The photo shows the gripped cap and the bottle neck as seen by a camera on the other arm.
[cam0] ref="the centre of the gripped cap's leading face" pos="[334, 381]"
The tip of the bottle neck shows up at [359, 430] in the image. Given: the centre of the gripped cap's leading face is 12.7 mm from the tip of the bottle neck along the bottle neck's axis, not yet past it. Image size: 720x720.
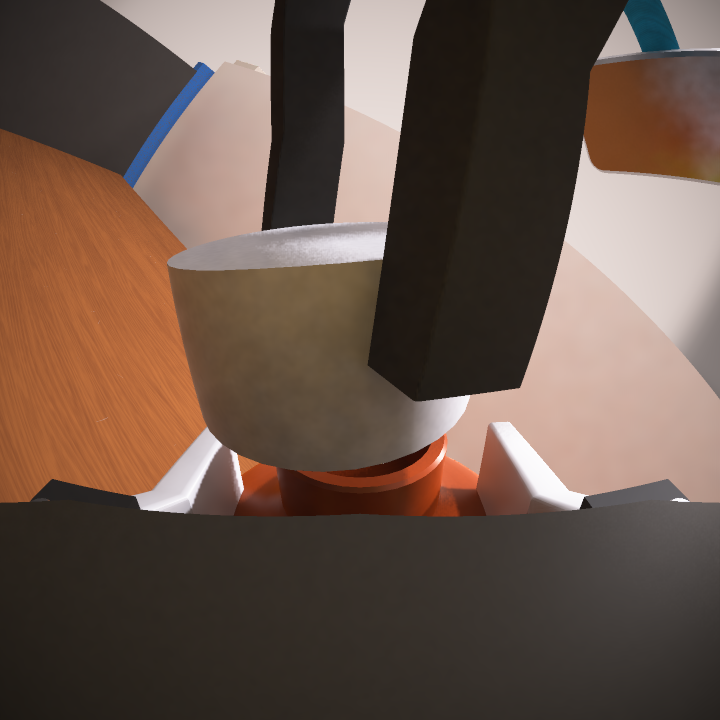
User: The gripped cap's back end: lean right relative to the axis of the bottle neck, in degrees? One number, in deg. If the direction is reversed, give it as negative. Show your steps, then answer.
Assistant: Leading end at [334, 381]
10 mm back along its center line: [328, 306]
If it were straight, that would be at [332, 305]
The difference has a component of 3.7 px left
At about 8.42 px/mm, that's 3.7 / 8.42 = 0.4 mm
Its back end leans asin(0.4 / 10) = 2° that way, so its leading end points right
So: -2
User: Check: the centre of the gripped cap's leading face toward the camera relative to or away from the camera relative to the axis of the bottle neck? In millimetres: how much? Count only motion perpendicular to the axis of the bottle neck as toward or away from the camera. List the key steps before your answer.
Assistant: Leading end at [334, 381], bottle neck at [359, 430]
Gap along the axis ≈ 12.7 mm
Pushed straight on, it lands at [337, 459]
Its miss has a component of 28.2 px toward the camera
Scale that way ≈ 3.76 px/mm
Offset = 28.2 / 3.76 = 7.5 mm
So: Toward, 7.5 mm
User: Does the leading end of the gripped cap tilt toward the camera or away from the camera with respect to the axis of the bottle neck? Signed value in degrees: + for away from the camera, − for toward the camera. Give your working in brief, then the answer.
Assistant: Leading end at [334, 381]
10 mm back along its center line: [328, 306]
If it were straight, that would be at [332, 305]
The difference has a component of 1.2 px toward the camera
At about 2.11 px/mm, that's 1.2 / 2.11 = 0.6 mm
Its back end leans asin(0.6 / 10) = 3° that way, so its leading end points away from the camera
So: 3
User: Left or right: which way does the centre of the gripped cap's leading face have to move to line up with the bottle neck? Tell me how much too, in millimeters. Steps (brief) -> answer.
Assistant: Leading end at [334, 381], bottle neck at [359, 430]
Gap along the axis ≈ 12.7 mm
Pushed straight on, it lands at [337, 459]
Its miss has a component of 23.3 px left
Scale that way ≈ 6.49 px/mm
Offset = 23.3 / 6.49 = 3.6 mm
So: Right, 3.6 mm
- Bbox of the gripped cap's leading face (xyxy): [202, 331, 468, 472]
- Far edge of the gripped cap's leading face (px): [336, 332]
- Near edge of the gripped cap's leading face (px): [330, 473]
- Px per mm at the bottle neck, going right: 6.1
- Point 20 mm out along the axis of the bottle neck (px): [359, 310]
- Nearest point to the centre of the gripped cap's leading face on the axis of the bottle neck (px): [359, 358]
